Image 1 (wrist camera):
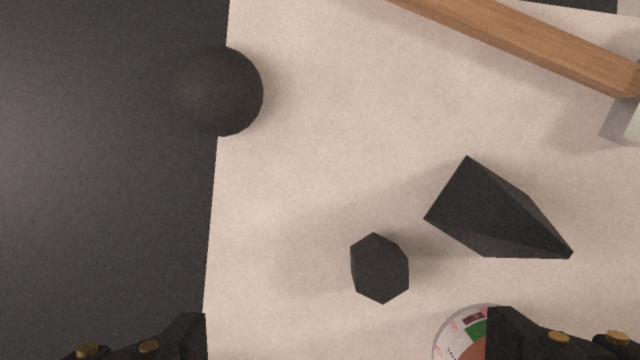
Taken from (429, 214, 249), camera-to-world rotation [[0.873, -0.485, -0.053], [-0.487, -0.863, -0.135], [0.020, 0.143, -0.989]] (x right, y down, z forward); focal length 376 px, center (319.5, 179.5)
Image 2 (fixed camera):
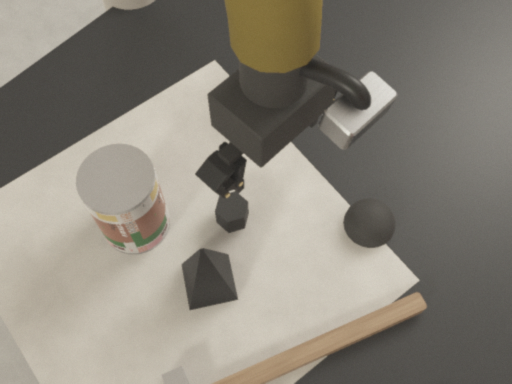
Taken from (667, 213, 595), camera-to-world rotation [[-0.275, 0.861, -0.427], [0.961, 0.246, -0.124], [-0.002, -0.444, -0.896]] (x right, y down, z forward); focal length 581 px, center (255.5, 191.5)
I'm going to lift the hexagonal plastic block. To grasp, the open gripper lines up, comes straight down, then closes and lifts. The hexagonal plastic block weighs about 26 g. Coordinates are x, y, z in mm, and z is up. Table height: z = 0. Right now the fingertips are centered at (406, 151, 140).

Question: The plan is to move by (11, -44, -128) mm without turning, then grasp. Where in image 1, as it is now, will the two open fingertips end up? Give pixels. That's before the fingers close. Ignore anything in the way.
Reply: (310, 278) and (440, 275)

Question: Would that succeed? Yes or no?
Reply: Yes
